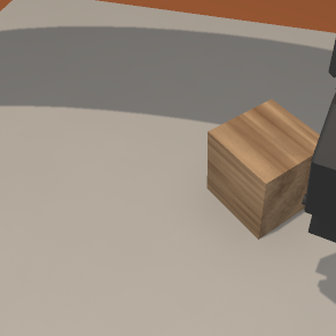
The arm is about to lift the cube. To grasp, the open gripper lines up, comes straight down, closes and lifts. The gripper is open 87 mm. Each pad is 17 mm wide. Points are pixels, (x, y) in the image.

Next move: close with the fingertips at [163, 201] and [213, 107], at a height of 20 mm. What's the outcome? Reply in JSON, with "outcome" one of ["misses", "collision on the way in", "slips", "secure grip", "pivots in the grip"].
{"outcome": "misses"}
